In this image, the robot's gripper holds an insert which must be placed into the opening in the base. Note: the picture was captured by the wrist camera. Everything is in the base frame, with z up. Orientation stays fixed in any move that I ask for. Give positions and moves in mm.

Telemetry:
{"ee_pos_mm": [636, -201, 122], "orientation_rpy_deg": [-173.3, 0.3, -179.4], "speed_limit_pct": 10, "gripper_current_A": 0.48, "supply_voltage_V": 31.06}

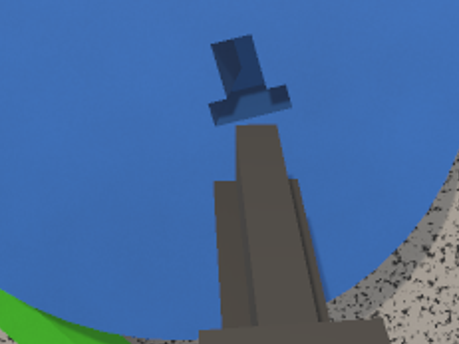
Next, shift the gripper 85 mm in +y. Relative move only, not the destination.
[0, 85, 0]
